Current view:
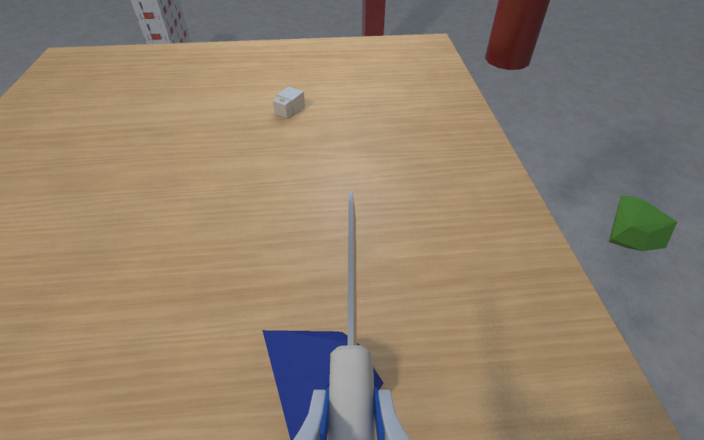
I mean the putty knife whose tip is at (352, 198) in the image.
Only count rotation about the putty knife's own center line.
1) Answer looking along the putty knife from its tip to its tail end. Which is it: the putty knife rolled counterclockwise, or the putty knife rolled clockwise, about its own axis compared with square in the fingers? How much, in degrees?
Clockwise, 6°
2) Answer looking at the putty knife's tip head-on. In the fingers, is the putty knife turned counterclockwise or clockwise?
Clockwise
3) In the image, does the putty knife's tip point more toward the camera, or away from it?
Away
